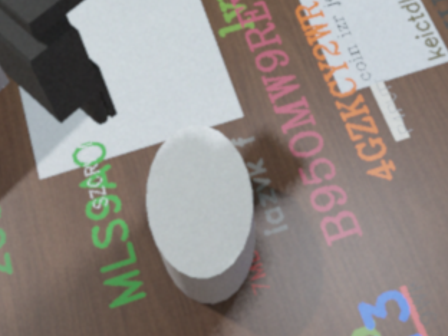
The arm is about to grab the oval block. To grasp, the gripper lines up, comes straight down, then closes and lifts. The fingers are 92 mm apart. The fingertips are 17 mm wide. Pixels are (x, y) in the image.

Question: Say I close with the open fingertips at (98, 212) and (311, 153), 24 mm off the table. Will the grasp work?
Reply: Yes.
